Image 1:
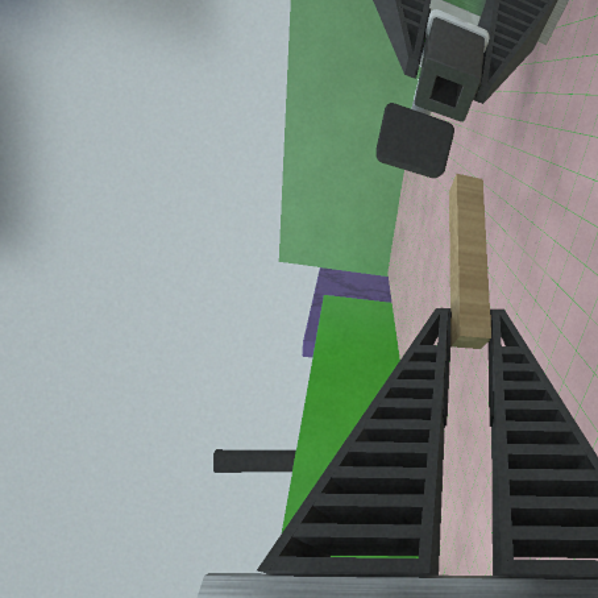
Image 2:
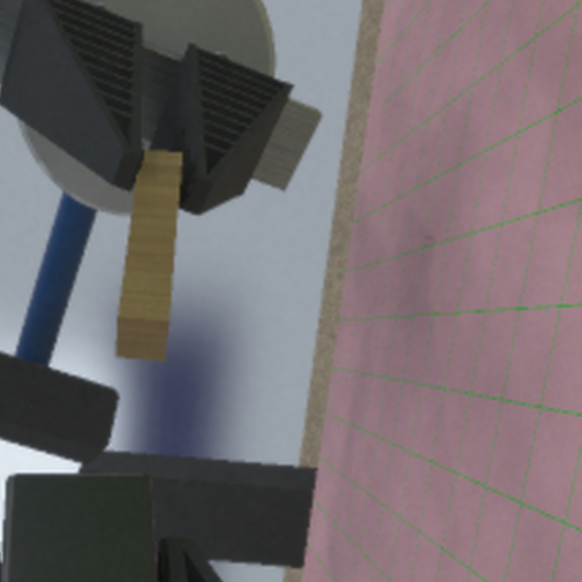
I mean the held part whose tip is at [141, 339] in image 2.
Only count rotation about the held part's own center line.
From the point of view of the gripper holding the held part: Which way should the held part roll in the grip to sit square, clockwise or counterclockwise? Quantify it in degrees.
Counterclockwise, 18°
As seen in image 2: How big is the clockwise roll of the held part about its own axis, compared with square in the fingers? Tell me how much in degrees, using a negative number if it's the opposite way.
-18
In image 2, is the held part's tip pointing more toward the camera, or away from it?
Toward
